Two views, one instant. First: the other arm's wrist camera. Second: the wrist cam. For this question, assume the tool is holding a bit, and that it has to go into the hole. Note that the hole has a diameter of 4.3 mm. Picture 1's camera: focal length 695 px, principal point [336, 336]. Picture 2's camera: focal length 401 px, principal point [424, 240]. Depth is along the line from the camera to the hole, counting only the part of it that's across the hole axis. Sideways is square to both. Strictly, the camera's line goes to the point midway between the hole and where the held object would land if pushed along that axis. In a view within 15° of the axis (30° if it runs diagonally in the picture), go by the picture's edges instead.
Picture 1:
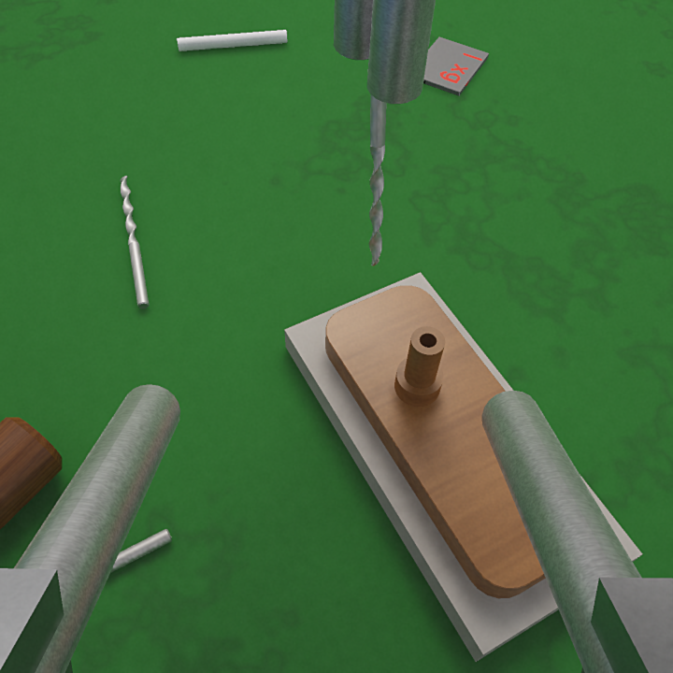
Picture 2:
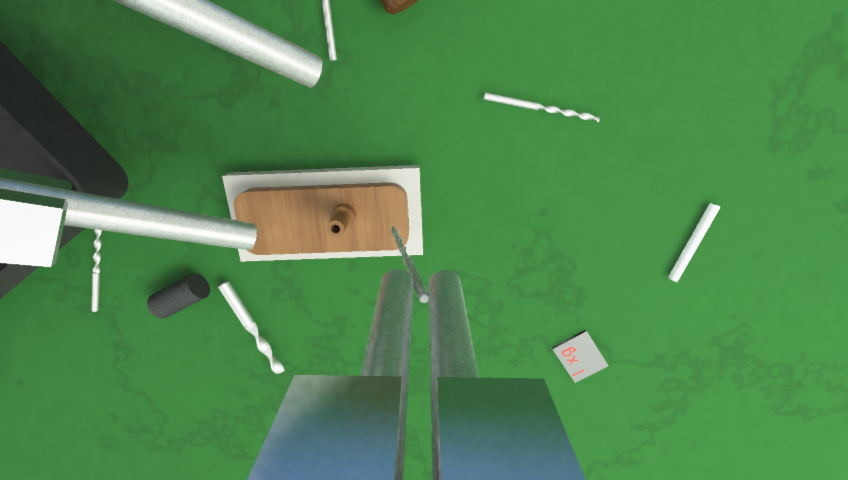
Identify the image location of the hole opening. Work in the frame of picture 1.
[428, 340]
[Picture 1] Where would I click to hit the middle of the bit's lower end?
[375, 262]
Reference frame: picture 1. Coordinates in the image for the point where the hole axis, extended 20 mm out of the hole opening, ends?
[440, 289]
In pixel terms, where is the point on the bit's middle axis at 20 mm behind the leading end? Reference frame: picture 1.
[376, 195]
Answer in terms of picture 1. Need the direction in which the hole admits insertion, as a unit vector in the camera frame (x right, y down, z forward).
[-0.02, 0.57, 0.82]
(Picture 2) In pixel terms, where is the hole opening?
[335, 229]
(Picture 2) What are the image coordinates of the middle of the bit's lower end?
[394, 229]
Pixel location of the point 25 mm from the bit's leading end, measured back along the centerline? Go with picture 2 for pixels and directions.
[404, 252]
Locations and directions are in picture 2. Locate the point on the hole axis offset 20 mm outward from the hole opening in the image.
[325, 244]
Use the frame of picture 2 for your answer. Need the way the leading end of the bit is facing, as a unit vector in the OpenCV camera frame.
[-0.23, -0.40, 0.89]
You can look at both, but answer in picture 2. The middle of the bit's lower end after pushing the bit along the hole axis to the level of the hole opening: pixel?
[394, 228]
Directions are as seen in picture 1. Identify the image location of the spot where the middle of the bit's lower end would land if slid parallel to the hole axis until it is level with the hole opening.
[375, 263]
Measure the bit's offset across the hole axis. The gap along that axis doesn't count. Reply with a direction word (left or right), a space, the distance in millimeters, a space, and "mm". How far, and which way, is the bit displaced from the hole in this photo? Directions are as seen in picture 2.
right 25 mm
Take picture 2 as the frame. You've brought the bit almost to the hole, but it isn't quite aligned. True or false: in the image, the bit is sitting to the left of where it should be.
False
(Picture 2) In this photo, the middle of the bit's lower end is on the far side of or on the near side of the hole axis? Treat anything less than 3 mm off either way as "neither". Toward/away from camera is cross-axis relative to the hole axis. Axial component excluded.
near side
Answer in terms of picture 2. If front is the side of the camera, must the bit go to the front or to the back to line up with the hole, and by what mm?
To the back, 11 mm.
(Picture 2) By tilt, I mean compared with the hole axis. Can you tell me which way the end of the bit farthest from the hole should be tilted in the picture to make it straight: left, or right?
Left
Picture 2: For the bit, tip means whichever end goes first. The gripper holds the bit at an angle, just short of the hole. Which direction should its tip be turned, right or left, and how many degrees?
Right, 14 degrees
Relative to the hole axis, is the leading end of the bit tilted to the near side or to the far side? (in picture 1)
near side
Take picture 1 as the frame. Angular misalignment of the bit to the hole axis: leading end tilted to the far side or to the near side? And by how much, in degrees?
13° to the near side
